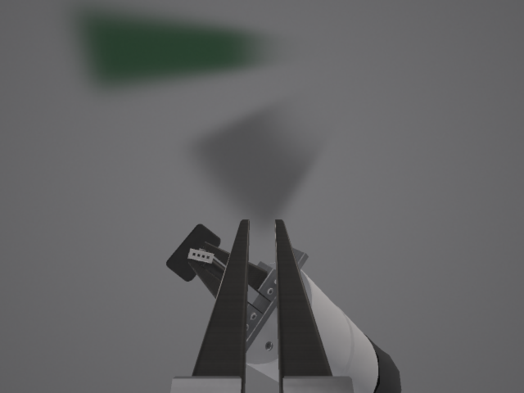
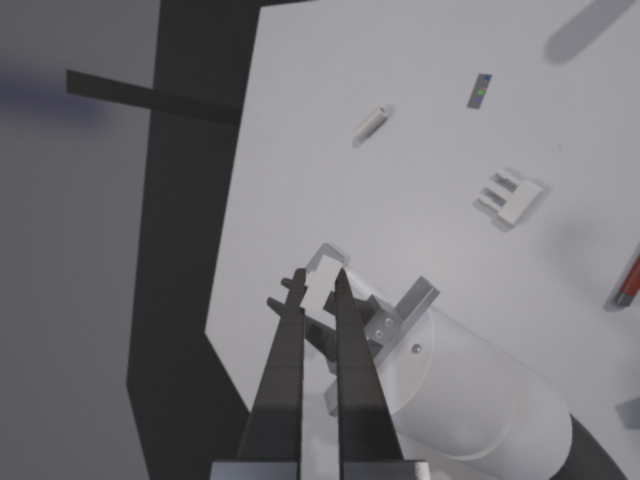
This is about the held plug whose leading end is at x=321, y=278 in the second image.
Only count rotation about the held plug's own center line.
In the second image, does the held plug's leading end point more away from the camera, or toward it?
away
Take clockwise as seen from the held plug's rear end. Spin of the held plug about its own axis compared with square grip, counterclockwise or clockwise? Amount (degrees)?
clockwise, 24°
